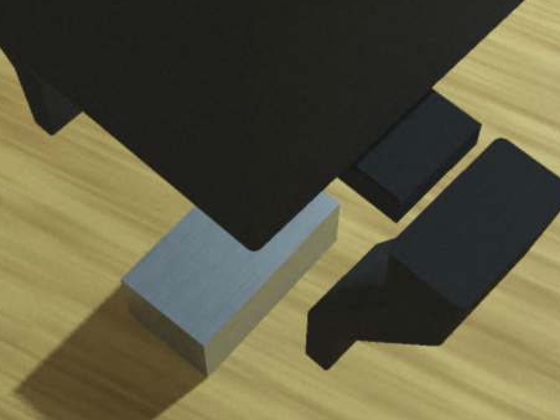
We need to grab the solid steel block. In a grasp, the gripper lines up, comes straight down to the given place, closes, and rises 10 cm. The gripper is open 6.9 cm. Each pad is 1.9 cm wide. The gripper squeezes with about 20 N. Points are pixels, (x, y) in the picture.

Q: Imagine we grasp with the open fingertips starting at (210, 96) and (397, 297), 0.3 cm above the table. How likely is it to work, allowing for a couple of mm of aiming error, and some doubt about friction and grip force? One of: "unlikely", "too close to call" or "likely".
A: likely
